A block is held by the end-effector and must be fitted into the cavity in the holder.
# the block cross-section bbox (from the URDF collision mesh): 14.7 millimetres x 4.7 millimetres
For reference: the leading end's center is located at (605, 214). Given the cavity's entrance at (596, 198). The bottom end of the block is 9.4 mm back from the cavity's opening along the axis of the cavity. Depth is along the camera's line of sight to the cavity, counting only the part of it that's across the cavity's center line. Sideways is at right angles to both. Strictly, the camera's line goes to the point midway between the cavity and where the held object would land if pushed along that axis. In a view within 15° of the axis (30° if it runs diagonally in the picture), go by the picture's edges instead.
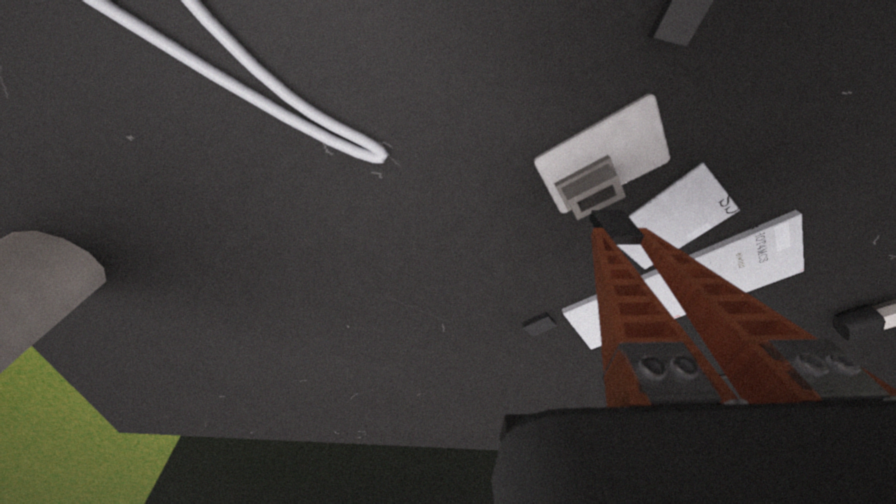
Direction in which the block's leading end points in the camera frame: [-0.03, -0.63, 0.78]
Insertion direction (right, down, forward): [-0.03, -0.65, 0.76]
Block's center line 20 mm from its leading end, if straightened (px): (624, 241)
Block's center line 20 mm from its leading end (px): (624, 240)
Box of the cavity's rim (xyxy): [576, 184, 616, 212]
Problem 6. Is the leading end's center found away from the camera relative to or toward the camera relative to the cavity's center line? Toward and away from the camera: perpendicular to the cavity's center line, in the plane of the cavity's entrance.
Away
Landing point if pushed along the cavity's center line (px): (598, 202)
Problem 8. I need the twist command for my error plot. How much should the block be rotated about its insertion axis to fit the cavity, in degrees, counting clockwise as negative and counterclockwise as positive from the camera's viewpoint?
34°
